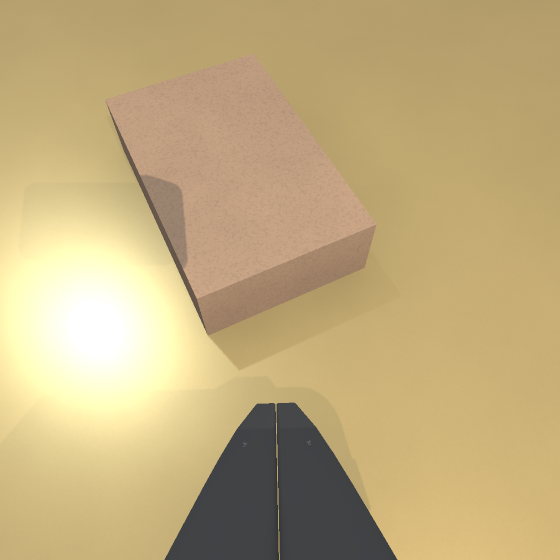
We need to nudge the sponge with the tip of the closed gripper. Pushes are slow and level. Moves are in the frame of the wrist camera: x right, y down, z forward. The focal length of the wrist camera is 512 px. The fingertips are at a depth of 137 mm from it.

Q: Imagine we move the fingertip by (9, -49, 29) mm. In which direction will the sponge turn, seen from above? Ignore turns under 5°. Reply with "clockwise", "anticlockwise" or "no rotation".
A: anticlockwise
